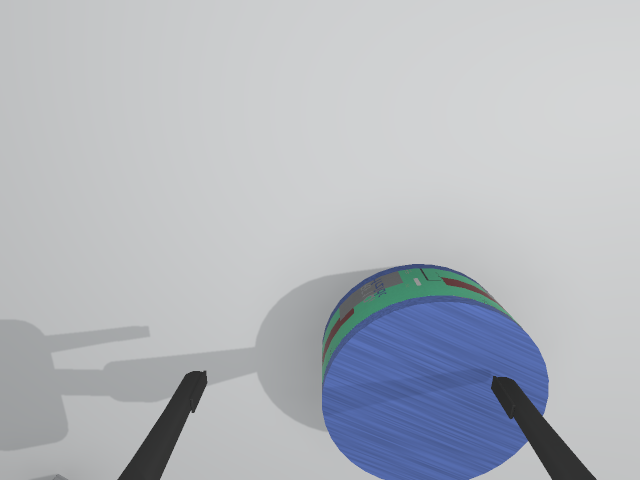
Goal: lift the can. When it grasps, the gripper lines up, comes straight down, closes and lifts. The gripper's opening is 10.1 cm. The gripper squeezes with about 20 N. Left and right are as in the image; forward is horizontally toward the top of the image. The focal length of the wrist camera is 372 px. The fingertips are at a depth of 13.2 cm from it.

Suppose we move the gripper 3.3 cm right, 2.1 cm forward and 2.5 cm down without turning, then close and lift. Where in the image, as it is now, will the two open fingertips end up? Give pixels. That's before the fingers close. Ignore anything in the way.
(303, 292) and (555, 297)

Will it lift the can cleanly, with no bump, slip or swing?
No.

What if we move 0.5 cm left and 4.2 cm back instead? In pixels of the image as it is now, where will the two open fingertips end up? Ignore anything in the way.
(204, 465) and (464, 471)

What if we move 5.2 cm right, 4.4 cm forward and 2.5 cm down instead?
(351, 236) and (616, 240)
